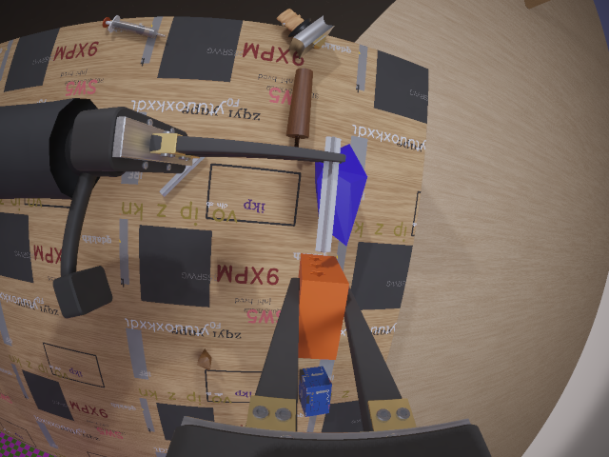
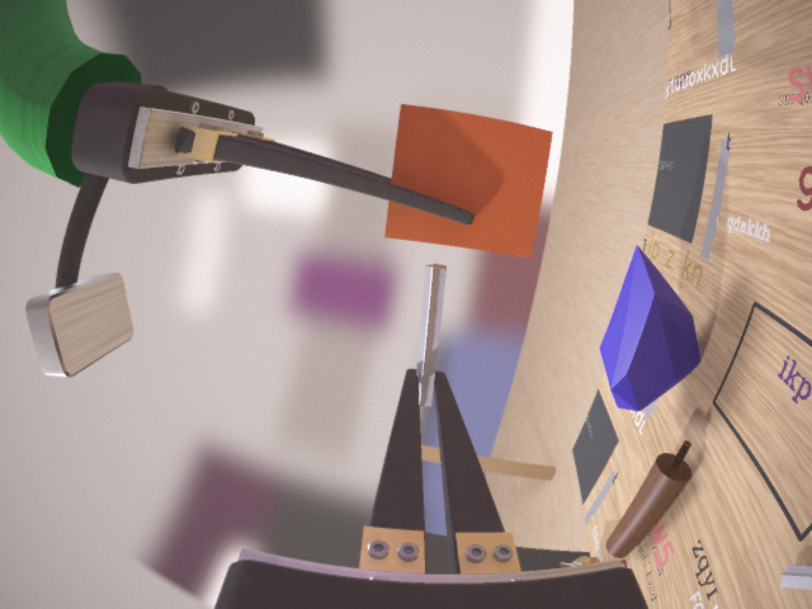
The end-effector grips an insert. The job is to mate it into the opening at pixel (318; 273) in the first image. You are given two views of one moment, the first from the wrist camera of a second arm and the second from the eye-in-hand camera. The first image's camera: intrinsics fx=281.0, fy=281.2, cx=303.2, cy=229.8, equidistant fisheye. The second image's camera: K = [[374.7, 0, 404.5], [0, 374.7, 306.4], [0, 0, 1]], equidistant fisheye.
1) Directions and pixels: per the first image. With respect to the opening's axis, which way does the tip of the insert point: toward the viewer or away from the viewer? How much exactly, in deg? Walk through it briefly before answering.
If it were straight, the insert would be seen about 77° from end-on
It's seen about 80° from end-on
Its tail end leans 80 - 77 = 3° away from the viewer, so its tip points toward the viewer
So: Toward, 3°
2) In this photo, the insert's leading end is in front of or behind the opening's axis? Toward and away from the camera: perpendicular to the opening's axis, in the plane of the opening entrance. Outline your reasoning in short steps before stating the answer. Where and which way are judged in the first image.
The first image: tip at (322, 251), opening at (318, 273)
The second image: tip at (437, 265), opening at (420, 237)
Let g be the gap along the axis, d the offset away from the first image's camera, and s the offset to the right in the first image
s ≈ 1.0 mm
In the first image it looks 13.8 mm out along the axis: 0.95 g + 0.31 d = 13.8
In the second image it looks 8.8 mm across the axis (right is positive): 0.99 d - 0.17 s = 8.8
Solving: g = 11.6 mm, d = 9.1 mm
So: Behind
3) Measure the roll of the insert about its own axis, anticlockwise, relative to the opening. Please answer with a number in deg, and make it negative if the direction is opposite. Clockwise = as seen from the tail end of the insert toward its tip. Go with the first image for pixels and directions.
7
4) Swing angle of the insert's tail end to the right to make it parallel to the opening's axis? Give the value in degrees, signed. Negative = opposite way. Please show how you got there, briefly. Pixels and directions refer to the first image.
Tip at (322, 251)
50 mm back along its center line: (330, 170)
If it were straight, that would be at (331, 170)
The difference has a component of 1.4 px to the left
At about 1.65 px/mm, that's 1.4 / 1.65 = 0.8 mm
Its tail end leans asin(0.8 / 50) = 1° that way, so its tip points to the right
So: 1
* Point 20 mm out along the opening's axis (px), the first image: (322, 240)
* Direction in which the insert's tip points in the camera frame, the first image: [-0.09, 0.99, 0.11]
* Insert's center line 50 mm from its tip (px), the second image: (427, 367)
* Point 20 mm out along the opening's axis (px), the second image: (414, 283)
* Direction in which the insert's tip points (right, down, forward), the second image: [0.06, -0.93, -0.36]
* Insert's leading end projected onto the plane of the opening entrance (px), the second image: (441, 239)
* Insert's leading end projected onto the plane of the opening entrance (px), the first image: (320, 269)
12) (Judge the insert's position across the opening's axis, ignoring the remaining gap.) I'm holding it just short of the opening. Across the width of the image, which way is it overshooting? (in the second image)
To the right.
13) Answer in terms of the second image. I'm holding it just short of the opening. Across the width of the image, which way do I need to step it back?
To the left.
